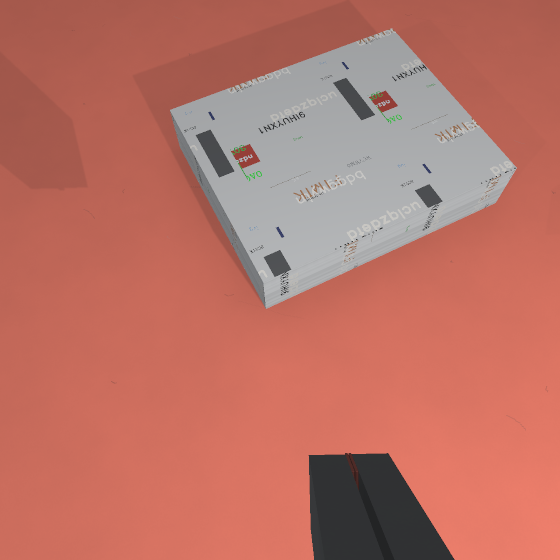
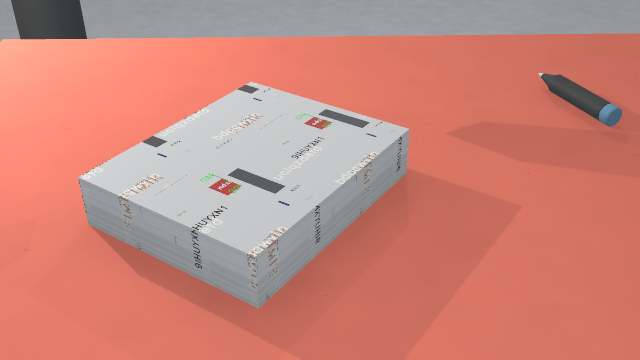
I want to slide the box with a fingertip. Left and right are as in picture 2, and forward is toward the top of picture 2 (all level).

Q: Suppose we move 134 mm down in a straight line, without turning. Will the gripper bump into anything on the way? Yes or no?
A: No
